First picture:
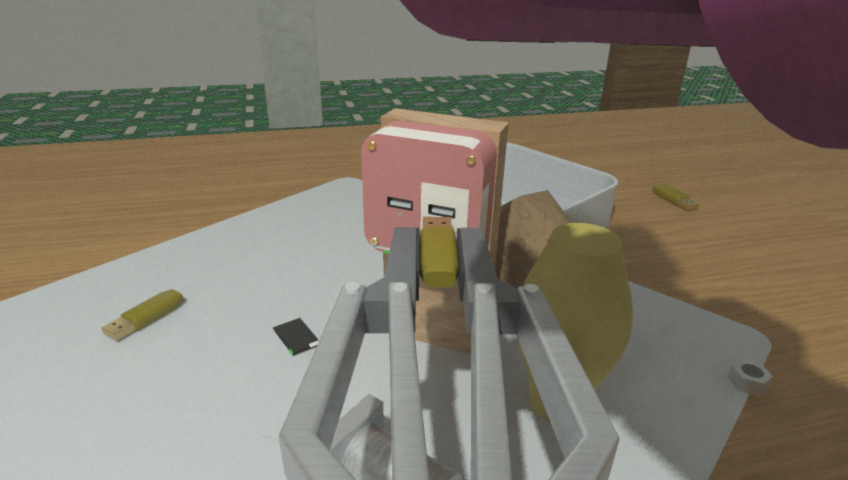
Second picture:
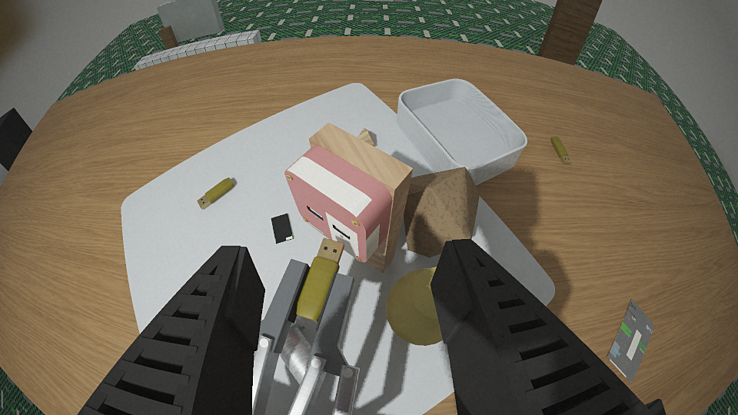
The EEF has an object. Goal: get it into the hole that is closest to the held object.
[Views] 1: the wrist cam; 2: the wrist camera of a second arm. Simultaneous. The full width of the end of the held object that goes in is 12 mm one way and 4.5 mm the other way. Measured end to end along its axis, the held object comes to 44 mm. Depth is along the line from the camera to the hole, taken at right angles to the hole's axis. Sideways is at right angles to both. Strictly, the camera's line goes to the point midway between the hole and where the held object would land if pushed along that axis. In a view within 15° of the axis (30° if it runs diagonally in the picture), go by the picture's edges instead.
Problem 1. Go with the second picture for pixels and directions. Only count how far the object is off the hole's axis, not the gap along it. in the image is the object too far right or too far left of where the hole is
too far right
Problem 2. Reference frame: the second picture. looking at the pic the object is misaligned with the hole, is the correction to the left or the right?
to the left
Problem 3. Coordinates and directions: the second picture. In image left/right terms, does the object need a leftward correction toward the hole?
Yes
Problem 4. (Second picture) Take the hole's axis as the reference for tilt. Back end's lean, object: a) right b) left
a
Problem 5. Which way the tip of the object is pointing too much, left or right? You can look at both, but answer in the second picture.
It points too much to the left.
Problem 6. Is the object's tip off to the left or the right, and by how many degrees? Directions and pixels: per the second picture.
The left, 20°
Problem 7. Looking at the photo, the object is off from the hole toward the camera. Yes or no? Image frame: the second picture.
No
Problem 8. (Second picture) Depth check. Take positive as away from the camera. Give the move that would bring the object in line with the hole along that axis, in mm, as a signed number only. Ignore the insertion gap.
-2
